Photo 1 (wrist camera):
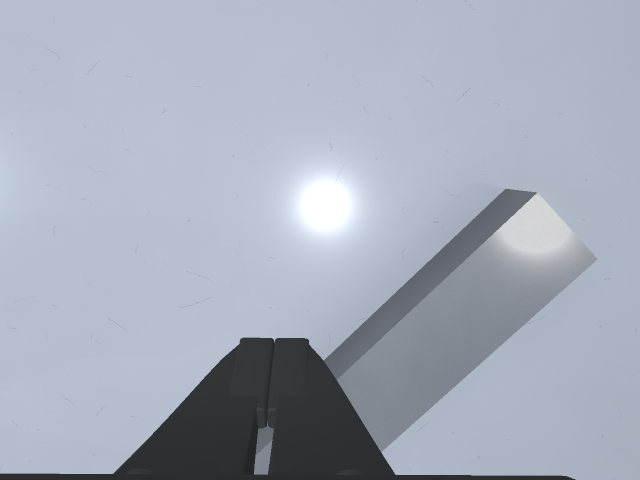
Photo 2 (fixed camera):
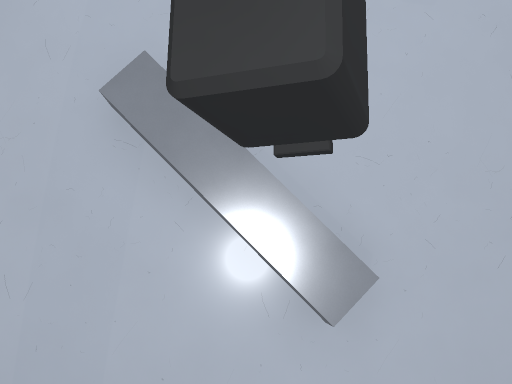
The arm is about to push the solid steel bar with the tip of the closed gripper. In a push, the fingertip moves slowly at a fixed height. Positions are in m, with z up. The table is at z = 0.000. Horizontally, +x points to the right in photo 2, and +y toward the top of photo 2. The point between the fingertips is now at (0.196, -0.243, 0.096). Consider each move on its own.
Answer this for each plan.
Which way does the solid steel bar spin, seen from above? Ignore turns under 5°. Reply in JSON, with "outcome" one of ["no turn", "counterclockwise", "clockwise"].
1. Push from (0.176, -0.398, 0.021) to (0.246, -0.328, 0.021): {"outcome": "counterclockwise"}
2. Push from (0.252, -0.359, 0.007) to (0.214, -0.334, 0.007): {"outcome": "no turn"}
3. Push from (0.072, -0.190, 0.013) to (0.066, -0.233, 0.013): {"outcome": "counterclockwise"}
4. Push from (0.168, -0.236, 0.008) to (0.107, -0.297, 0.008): {"outcome": "counterclockwise"}
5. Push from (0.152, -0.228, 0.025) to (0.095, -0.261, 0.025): {"outcome": "counterclockwise"}
